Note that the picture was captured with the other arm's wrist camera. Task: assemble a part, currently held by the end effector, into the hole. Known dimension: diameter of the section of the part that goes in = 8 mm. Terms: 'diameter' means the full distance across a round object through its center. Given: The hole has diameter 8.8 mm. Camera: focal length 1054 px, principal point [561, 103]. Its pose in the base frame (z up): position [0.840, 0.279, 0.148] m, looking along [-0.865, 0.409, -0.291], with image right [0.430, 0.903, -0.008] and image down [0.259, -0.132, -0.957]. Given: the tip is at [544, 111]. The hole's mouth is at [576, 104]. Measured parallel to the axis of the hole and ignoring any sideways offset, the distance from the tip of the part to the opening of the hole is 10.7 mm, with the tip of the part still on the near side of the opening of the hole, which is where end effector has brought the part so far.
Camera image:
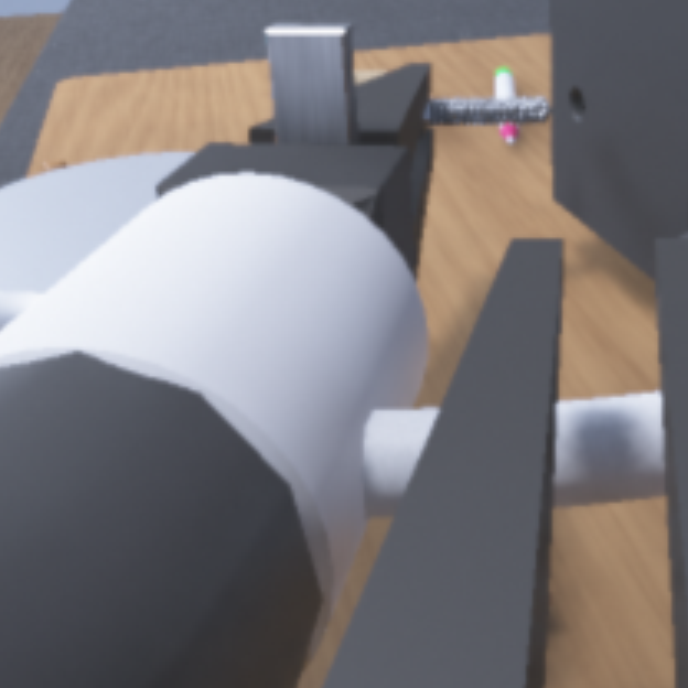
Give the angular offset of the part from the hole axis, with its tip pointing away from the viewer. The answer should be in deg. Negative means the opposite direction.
+3.1

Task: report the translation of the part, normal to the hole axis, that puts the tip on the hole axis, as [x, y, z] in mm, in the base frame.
[-0.3, 0.0, 0.6]

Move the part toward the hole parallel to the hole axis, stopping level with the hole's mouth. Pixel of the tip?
[577, 106]

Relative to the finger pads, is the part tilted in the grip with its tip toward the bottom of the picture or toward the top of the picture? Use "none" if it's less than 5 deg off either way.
Down

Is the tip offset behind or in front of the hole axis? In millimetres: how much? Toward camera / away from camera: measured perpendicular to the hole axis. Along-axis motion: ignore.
Unclear from this view: probably between 5.0 mm in front and 5.0 mm behind. I'd look again from closer, or from another side.

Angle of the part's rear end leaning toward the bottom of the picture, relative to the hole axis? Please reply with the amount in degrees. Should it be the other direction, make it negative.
-7.2

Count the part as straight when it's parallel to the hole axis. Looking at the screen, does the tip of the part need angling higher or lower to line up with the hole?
Higher

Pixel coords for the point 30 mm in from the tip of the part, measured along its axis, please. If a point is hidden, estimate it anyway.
[448, 112]

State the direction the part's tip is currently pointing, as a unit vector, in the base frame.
[-0.01, 0.99, -0.14]

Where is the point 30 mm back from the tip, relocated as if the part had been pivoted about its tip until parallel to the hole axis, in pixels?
[447, 125]

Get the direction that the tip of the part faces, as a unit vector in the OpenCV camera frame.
[0.89, 0.00, 0.45]

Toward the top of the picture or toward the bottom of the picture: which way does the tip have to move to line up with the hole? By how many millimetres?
Up, 0.7 mm

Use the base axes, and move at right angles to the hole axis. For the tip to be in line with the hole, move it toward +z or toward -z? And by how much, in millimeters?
+z, 0.6 mm

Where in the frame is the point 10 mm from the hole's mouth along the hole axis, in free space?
[546, 108]
